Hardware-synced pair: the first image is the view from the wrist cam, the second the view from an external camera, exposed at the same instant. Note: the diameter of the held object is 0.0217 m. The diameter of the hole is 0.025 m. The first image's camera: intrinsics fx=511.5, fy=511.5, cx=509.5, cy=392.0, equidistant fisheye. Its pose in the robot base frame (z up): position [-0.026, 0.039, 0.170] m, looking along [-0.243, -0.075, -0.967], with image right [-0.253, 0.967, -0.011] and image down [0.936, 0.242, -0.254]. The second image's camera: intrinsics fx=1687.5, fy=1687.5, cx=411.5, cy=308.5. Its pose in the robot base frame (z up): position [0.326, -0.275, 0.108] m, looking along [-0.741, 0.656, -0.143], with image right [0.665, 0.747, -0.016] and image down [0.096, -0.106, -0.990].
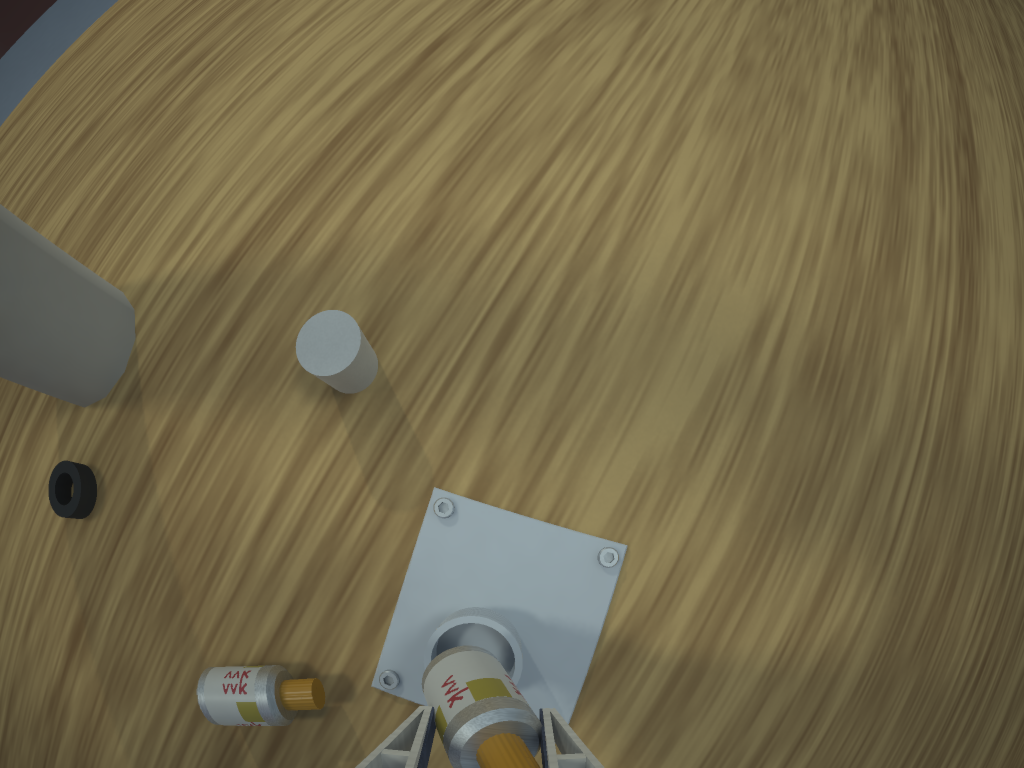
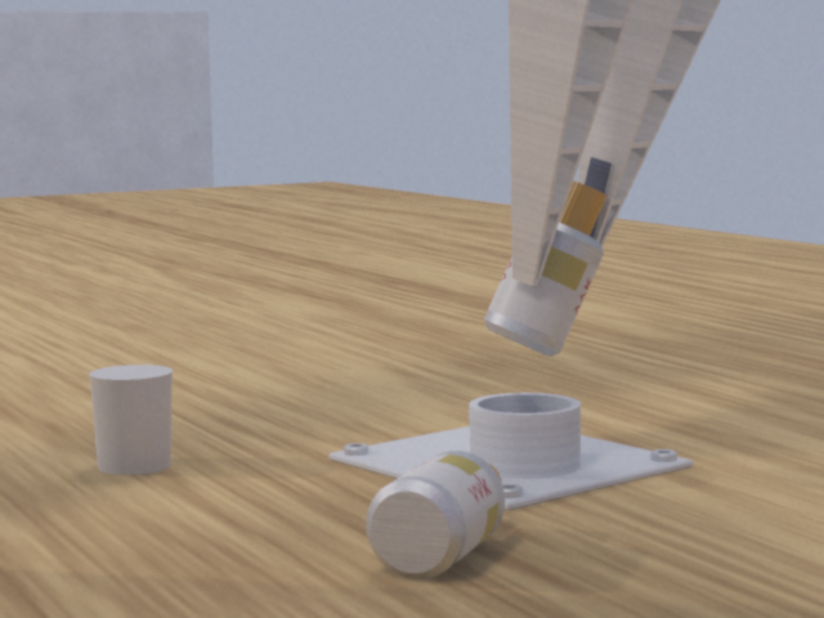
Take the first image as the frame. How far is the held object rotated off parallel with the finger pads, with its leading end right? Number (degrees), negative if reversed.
-20

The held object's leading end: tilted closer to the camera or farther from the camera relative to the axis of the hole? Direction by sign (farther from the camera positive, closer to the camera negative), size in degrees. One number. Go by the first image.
-10

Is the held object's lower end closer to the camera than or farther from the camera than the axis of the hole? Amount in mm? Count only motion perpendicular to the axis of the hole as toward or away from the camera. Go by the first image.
0.0 mm

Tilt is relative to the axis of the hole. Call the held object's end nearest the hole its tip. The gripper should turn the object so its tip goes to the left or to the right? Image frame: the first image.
So the tip goes to the right.

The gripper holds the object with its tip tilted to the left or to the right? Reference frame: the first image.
The tip is tilted to the left.

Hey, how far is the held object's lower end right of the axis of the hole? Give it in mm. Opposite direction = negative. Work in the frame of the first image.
-2.0

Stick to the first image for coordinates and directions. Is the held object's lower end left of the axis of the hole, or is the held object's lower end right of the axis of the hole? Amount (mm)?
Left, 2.0 mm
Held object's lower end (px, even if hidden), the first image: (460, 676)
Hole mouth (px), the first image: (472, 662)
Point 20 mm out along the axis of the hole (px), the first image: (466, 682)
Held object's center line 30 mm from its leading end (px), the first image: (496, 744)
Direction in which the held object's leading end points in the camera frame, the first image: [-0.34, -0.04, 0.94]
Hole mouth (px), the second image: (524, 403)
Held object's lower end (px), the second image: (518, 343)
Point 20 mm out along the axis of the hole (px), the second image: (524, 328)
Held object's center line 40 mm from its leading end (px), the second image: (580, 204)
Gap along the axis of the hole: 16.4 mm
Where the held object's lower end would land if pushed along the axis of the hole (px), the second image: (519, 404)
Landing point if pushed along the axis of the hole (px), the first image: (466, 660)

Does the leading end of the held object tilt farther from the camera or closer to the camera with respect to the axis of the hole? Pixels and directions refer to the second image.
Closer
